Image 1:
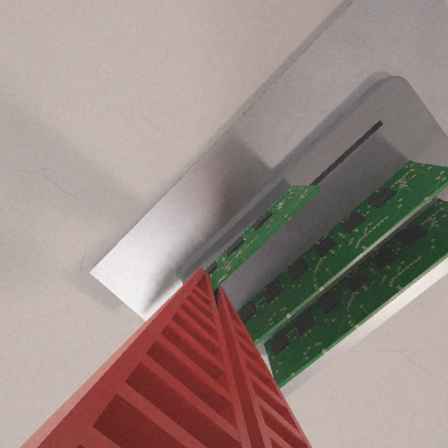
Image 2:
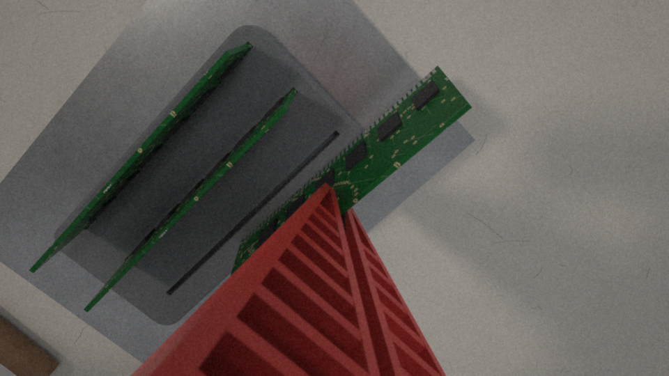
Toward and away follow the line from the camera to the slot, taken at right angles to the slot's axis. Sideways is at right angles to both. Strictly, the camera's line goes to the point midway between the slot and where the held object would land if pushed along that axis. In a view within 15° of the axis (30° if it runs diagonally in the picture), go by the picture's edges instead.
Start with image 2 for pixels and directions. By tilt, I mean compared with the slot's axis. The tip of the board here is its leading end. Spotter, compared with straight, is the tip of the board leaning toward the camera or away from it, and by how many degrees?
Toward the camera, 7°

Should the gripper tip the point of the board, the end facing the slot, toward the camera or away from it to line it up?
Away from it

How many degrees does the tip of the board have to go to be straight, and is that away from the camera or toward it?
7°, away from the camera

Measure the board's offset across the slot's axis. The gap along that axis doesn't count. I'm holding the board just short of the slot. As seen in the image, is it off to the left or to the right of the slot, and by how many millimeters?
To the right, 24.3 mm

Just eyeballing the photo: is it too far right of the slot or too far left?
It's too far right.

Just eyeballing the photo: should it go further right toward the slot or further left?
It should go further left.

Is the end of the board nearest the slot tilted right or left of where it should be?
left

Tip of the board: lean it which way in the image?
Right

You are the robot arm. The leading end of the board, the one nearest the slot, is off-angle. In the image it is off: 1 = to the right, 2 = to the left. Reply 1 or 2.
2

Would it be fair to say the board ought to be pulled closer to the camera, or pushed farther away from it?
pushed
